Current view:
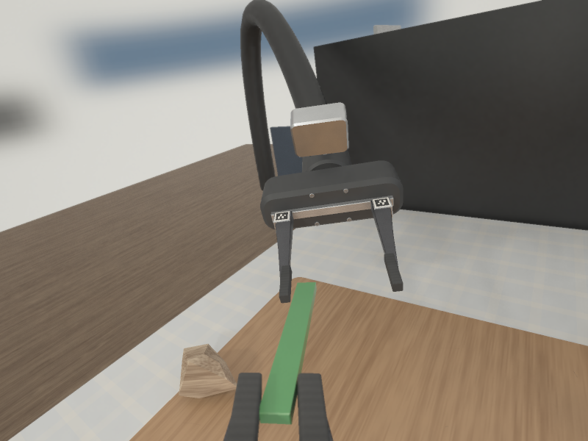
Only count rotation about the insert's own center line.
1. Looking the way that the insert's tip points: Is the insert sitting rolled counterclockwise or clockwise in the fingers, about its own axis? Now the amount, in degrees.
9.0 deg counterclockwise
